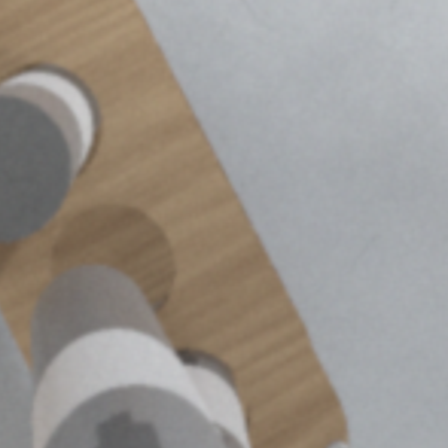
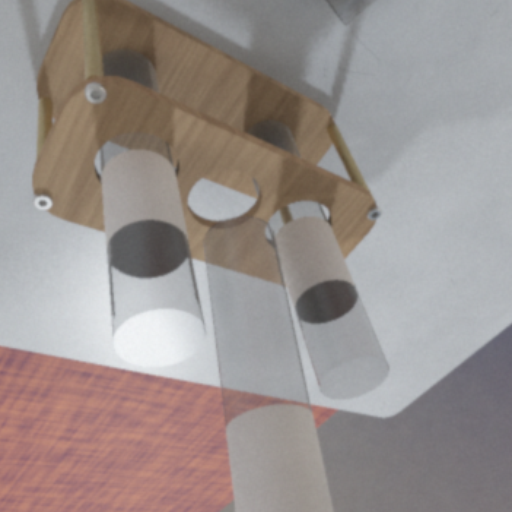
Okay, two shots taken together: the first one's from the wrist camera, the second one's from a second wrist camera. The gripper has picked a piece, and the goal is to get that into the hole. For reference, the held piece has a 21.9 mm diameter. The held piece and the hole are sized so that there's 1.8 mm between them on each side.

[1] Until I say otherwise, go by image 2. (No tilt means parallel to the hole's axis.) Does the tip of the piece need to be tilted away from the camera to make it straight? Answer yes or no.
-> yes
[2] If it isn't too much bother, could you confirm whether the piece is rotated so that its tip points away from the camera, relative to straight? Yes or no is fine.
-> No
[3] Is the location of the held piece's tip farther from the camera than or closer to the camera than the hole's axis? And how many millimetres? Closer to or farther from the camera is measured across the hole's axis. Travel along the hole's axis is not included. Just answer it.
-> 5.8 mm closer
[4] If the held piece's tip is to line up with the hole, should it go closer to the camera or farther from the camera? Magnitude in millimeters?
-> 5.8 mm farther
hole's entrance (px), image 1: [111, 268]
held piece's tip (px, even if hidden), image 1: [90, 326]
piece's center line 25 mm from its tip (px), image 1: [99, 356]
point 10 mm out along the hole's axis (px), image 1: [110, 279]
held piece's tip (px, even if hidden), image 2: [239, 238]
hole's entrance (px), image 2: [225, 200]
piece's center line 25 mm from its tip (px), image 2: [250, 305]
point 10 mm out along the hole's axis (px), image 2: [230, 220]
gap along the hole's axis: 25.1 mm
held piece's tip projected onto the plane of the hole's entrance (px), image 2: [224, 186]
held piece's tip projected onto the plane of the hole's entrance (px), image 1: [97, 294]
